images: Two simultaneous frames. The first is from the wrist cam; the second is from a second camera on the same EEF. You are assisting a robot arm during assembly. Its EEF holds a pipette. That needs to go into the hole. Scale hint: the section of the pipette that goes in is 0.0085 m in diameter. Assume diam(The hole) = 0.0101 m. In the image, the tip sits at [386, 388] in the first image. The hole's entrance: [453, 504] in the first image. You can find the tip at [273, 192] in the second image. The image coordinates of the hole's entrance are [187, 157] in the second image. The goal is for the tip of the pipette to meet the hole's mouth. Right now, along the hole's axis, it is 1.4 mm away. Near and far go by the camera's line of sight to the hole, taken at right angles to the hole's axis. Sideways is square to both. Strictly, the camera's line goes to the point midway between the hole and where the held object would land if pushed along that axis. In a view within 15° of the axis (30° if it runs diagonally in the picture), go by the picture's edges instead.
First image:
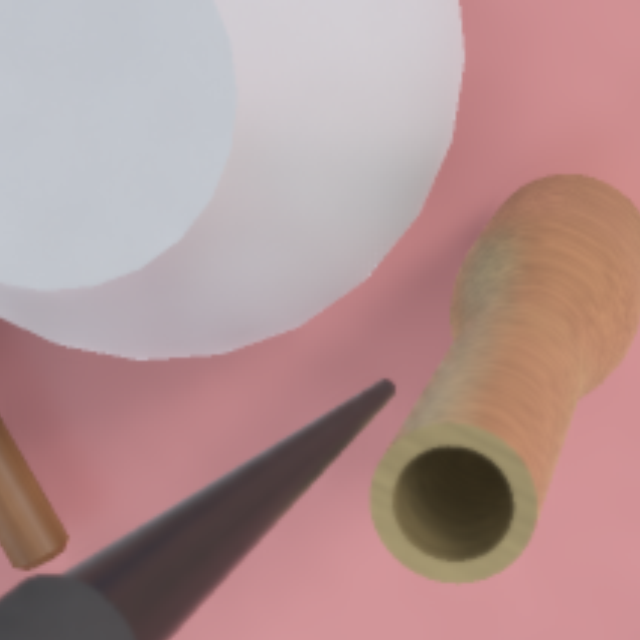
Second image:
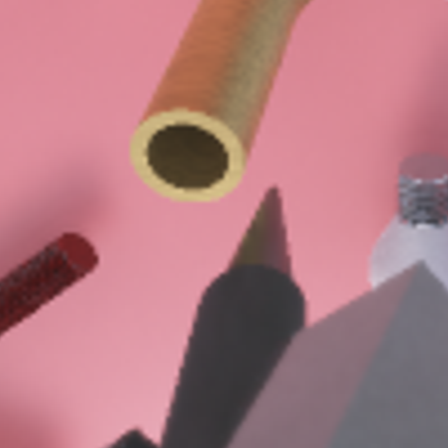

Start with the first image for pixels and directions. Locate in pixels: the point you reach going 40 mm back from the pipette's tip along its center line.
[109, 615]

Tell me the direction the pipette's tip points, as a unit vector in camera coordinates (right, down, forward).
[0.43, -0.41, 0.80]

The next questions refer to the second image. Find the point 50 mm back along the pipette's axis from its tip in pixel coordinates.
[249, 334]

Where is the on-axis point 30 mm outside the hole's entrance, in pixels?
[127, 300]

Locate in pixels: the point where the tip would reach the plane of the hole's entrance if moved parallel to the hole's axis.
[275, 186]

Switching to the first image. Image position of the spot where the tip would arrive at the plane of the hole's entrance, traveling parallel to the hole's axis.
[389, 384]

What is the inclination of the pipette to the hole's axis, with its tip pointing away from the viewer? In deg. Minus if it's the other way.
-15

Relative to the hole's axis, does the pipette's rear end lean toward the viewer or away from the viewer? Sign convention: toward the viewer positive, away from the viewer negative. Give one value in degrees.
-15

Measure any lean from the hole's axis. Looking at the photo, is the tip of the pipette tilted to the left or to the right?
To the right.

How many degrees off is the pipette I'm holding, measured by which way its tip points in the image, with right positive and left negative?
11°

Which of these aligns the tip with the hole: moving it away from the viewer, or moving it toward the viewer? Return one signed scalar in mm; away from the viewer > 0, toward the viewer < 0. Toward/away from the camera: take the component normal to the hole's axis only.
6.4

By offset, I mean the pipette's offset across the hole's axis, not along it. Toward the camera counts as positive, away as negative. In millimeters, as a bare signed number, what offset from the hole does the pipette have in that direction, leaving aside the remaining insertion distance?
6.4

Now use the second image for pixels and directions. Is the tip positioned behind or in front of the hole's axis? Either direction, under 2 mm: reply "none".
none

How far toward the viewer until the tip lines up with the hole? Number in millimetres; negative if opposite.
0.3
